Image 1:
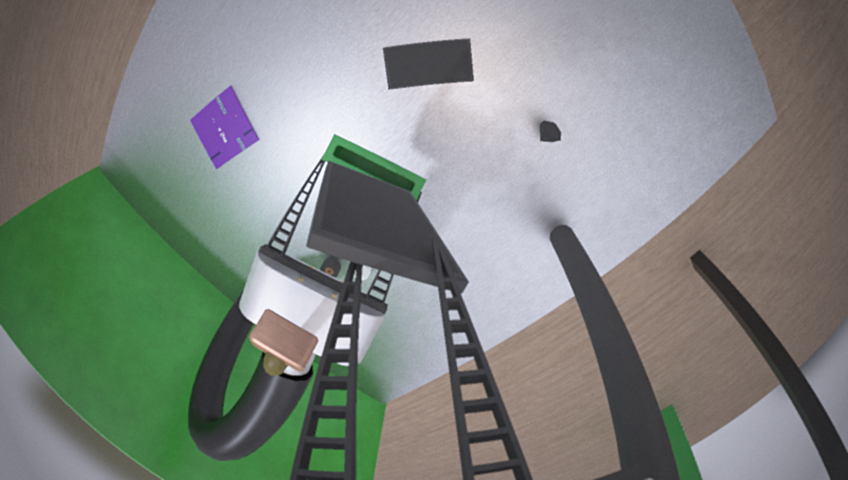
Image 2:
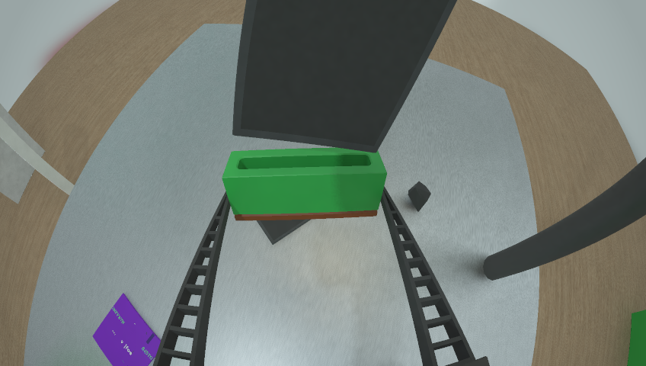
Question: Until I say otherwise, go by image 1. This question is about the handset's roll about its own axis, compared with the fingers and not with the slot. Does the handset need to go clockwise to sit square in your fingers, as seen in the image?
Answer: No
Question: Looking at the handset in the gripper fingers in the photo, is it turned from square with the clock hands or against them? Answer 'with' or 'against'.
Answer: with
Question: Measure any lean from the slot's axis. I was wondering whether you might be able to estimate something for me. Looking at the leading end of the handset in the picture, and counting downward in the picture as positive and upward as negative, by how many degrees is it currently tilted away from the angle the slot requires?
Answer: -14°
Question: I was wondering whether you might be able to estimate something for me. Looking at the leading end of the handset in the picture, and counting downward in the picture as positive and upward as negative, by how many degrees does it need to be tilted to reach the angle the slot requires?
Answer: +14°
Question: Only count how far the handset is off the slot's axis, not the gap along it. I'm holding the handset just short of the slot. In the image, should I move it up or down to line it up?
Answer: up
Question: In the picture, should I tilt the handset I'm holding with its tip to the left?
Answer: No
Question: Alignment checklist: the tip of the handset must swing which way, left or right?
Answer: right
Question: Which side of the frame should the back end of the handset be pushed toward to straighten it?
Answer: Left
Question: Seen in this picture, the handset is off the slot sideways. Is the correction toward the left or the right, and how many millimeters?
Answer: Toward the right, 2 mm
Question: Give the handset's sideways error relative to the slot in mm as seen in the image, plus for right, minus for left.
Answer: -2 mm
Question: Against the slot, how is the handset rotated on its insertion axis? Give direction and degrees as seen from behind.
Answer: Anticlockwise 4°
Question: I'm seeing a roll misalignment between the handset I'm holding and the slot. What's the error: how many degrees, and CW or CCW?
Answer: 4° CCW
